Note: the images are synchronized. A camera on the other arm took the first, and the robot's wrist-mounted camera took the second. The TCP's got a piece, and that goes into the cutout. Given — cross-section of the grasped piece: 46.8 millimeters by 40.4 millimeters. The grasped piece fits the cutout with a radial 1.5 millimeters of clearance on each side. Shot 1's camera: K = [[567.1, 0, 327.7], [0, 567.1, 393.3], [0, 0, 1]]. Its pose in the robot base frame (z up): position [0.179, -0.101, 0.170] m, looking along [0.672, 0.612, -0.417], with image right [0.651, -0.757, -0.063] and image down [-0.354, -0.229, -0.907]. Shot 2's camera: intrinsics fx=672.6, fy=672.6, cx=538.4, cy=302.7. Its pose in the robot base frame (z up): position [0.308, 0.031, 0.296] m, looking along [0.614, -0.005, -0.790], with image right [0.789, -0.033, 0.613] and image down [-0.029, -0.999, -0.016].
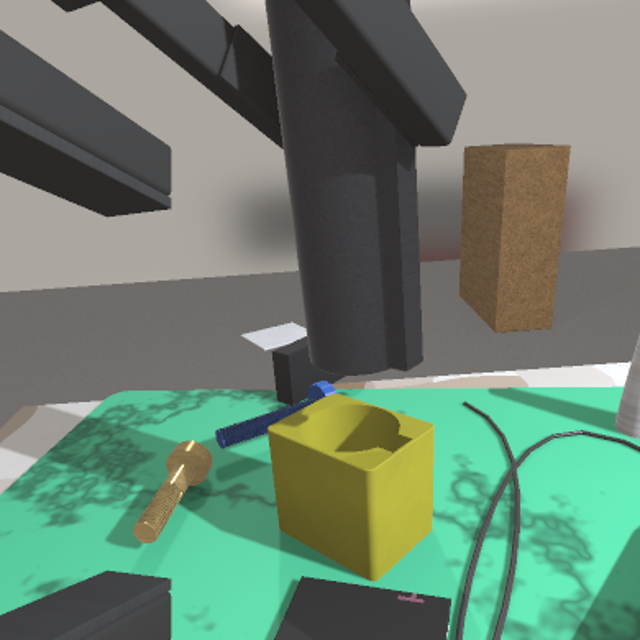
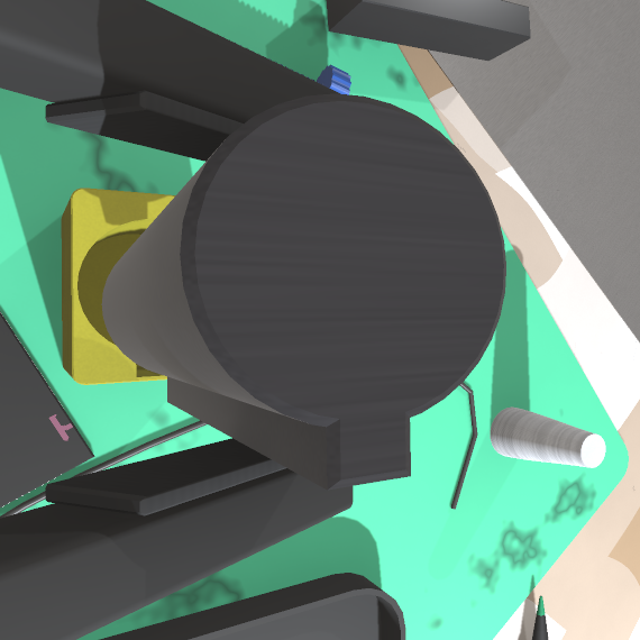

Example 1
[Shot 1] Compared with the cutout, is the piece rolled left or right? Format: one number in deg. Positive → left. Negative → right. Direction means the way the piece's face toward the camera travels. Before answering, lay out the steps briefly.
Across its tip, its midline runs from (320, 347) to (405, 366)
Matched to the cutout, that would run from (319, 347) to (405, 366)
So it's rolled about 0°
So: 0
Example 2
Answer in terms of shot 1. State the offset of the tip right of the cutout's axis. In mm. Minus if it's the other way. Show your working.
Tip at (360, 356), cutout at (349, 426)
Gap along the axis ≈ 33.1 mm
Pushed straight in, it lands at (363, 428)
Its miss has a component of 13.5 px right
Scale that way ≈ 2.33 px/mm
Offset = 13.5 / 2.33 = 5.8 mm
So: 5.8
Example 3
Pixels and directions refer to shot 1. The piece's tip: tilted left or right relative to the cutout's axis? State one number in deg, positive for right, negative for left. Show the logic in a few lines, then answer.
Tip at (360, 356)
50 mm back along its center line: (349, 229)
If it were straight, that would be at (354, 228)
The difference has a component of 5.5 px left
At about 2.74 px/mm, that's 5.5 / 2.74 = 2.0 mm
Its rear end leans asin(2.0 / 50) = 2° that way, so its tip points right
So: 2
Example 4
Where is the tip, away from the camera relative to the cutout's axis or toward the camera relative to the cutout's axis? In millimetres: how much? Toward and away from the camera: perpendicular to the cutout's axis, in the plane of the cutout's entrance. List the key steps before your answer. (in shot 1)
Tip at (360, 356), cutout at (349, 426)
Gap along the axis ≈ 33.1 mm
Pushed straight in, it lands at (363, 428)
Its miss has a component of 2.9 px toward the camera
Scale that way ≈ 1.1 px/mm
Offset = 2.9 / 1.1 = 2.6 mm
So: Toward, 2.6 mm
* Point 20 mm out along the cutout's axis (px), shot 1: (347, 384)
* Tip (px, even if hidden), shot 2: (187, 304)
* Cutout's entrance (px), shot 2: (160, 286)
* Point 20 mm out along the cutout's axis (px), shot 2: (171, 284)
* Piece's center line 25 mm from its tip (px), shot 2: (204, 300)
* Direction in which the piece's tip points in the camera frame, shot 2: [-0.59, 0.04, 0.81]
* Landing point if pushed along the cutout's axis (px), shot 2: (166, 306)
